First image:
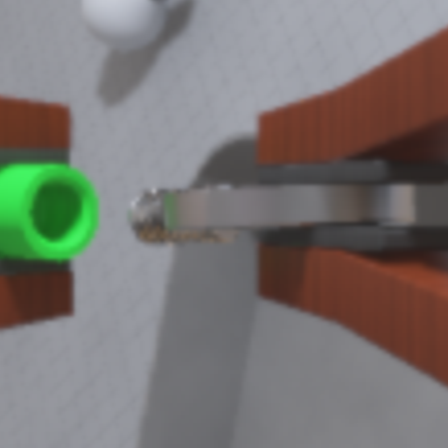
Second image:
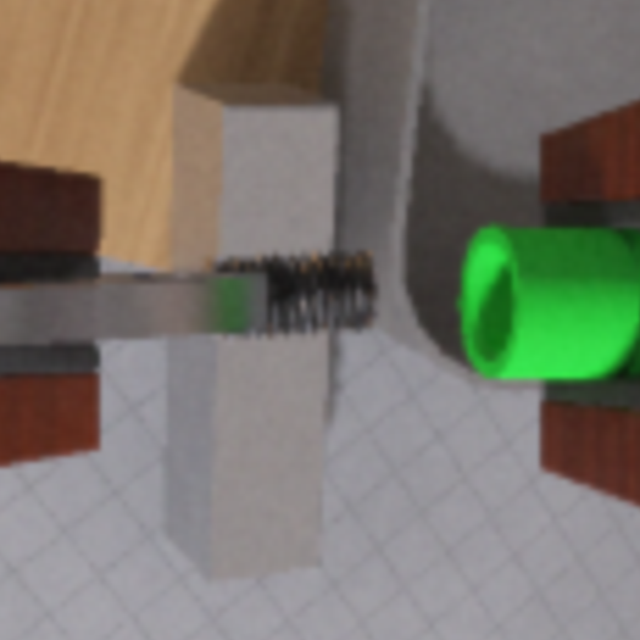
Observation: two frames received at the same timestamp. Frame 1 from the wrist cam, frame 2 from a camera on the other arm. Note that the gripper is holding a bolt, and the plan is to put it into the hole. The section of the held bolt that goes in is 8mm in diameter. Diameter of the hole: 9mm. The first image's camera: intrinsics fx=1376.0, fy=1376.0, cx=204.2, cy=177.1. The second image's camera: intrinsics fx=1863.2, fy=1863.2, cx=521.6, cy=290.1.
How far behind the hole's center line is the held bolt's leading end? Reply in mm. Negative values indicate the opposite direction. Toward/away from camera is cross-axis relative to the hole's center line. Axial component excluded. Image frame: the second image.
9.6
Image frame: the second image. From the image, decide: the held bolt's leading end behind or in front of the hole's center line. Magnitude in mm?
behind, 9.6 mm
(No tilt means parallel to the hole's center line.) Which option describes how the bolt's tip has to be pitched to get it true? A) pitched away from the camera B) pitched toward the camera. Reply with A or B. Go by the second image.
A
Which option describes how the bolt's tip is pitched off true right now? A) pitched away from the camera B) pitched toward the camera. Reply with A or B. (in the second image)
B
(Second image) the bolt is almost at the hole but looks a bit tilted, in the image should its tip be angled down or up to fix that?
its tip should be angled down.
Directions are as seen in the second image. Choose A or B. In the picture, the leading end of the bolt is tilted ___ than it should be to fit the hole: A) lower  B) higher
B
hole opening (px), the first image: (61, 212)
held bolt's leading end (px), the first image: (147, 217)
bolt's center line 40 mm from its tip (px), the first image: (377, 203)
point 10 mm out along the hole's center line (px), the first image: (102, 213)
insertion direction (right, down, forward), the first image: [-0.65, 0.01, 0.76]
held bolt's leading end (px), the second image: (370, 291)
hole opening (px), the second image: (489, 302)
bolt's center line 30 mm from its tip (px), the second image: (35, 307)
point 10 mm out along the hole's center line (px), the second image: (384, 302)
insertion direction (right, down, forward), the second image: [0.91, 0.00, 0.41]
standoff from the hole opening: 7.8 mm
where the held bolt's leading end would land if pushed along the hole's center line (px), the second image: (448, 291)
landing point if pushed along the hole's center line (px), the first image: (115, 217)
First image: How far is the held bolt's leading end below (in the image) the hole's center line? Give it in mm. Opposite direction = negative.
0.6
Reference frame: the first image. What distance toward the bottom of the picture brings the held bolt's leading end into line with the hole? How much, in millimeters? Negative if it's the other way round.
-0.6
